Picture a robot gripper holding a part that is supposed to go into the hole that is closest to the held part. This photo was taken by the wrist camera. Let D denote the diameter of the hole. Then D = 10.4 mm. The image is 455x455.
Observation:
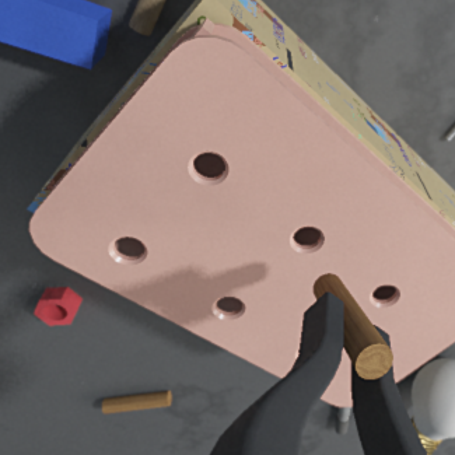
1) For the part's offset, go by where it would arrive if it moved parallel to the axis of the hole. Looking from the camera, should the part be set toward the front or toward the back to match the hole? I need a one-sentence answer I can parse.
It should be set toward the front.
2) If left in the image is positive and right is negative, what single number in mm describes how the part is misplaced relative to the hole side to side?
-4.8 mm
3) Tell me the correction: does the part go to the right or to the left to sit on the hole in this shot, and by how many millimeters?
To the left, 4.8 millimeters
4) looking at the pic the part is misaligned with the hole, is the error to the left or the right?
to the right
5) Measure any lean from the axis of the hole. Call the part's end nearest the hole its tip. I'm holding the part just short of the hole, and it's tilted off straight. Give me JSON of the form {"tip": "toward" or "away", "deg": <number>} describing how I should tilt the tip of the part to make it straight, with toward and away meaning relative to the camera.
{"tip": "toward", "deg": 15}
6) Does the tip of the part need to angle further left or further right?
Further right
